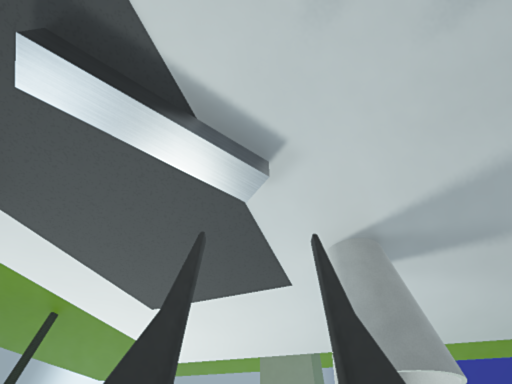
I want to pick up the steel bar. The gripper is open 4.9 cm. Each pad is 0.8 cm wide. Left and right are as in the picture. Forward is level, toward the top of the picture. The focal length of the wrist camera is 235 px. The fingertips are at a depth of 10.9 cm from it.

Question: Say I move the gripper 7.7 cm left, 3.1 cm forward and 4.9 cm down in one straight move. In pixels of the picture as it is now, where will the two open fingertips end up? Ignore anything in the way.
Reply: [73, 125] and [163, 126]

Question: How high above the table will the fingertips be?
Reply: 2.5 cm

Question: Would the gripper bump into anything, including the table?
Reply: No

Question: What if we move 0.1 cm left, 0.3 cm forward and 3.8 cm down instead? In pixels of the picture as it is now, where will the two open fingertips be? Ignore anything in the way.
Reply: [214, 180] and [299, 181]

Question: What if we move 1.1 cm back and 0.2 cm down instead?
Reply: [208, 247] and [306, 249]

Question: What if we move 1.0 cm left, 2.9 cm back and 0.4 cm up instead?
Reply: [193, 276] and [286, 277]

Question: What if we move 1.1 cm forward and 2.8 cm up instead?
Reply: [186, 278] and [329, 281]
